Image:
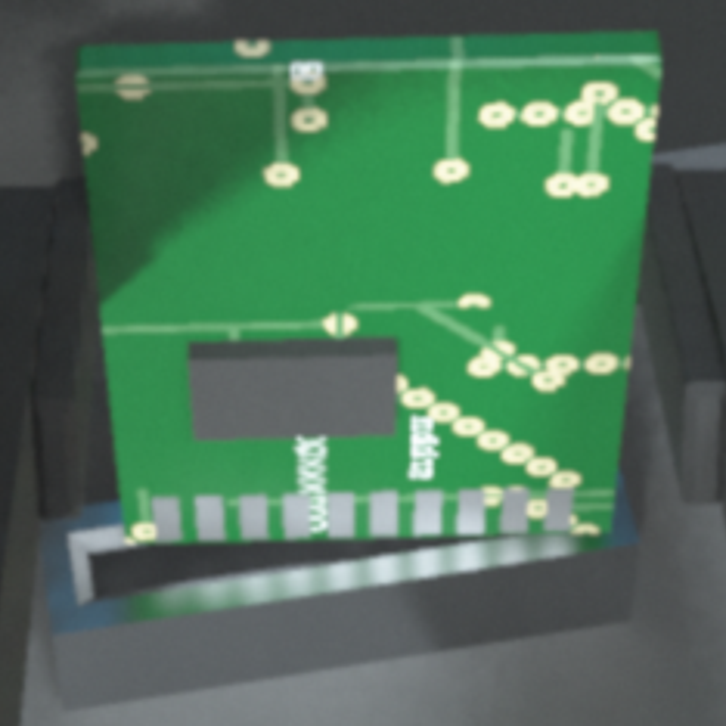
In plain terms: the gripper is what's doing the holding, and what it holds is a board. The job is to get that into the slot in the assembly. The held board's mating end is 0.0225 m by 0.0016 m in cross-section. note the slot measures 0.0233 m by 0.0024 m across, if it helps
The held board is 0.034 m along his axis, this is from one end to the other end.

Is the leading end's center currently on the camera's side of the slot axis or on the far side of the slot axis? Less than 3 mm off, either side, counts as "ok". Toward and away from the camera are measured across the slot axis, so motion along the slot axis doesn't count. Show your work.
Leading end at (367, 525), slot at (336, 528)
Gap along the axis ≈ 0.1 mm
Pushed straight in, it lands at (367, 526)
Its miss has a component of 1.2 px away from the camera
Scale that way ≈ 18.44 px/mm
Offset = 1.2 / 18.44 = 0.1 mm
Answer: ok

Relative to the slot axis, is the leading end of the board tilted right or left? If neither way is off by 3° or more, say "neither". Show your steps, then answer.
Leading end at (367, 525)
30 mm back along its center line: (367, 111)
If it were straight, that would be at (367, 111)
The difference has a component of 0.0 px right
At about 25.4 px/mm, that's 0.0 / 25.4 = 0.0 mm
Its tail end leans asin(0.0 / 30) = 0° that way
Answer: neither

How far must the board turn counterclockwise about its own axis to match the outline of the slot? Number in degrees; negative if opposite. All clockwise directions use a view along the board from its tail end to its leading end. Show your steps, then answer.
Across its leading end, its midline runs from (126, 531) to (608, 519)
Matched to the slot, that would run from (128, 562) to (602, 488)
So it's rolled about 9° clockwise
Answer: 9

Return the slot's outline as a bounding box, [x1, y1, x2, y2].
[85, 469, 585, 589]

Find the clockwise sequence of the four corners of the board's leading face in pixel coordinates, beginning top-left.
(126, 516), (606, 504), (610, 533), (125, 546)

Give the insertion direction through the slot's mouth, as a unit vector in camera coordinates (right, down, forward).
[0.02, 0.68, 0.73]

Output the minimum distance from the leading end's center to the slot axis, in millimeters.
1.4 mm
